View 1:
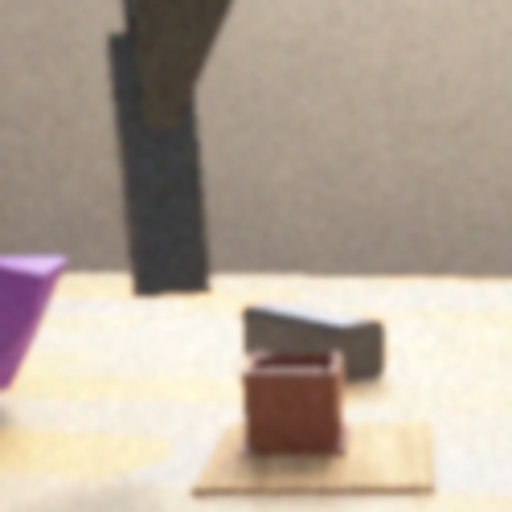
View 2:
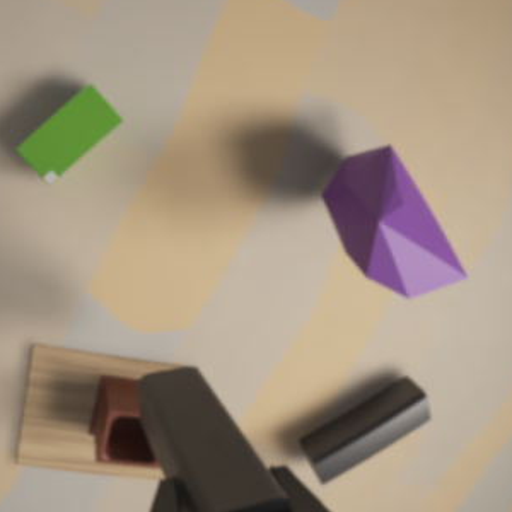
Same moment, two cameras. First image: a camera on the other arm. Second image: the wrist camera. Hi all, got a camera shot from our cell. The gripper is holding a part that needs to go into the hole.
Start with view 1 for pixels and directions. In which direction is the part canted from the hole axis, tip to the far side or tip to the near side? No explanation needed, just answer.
Near side
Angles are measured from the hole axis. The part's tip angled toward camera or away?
toward
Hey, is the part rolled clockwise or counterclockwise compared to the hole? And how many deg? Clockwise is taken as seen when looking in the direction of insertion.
Counterclockwise, 16°
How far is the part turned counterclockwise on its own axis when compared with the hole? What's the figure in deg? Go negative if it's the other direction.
16
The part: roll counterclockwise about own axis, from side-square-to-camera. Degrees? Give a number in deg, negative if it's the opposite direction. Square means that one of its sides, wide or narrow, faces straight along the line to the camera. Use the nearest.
5
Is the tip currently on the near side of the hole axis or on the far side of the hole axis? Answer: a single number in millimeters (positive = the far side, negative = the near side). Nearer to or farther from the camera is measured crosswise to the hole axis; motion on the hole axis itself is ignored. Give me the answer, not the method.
7
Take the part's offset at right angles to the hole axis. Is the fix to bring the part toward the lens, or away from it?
Toward the lens, 7 mm.
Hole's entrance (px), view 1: (292, 362)
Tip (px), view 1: (171, 296)
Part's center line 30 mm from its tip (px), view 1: (160, 173)
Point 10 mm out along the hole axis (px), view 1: (291, 324)
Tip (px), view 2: (170, 396)
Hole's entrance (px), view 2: (135, 441)
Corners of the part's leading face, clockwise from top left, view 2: (137, 374), (200, 363), (200, 416), (140, 428)
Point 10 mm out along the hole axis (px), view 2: (138, 458)
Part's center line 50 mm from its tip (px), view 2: (228, 504)
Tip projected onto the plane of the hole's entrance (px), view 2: (161, 369)
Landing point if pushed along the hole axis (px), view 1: (177, 362)
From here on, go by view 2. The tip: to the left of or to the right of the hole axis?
Right
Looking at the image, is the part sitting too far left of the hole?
No
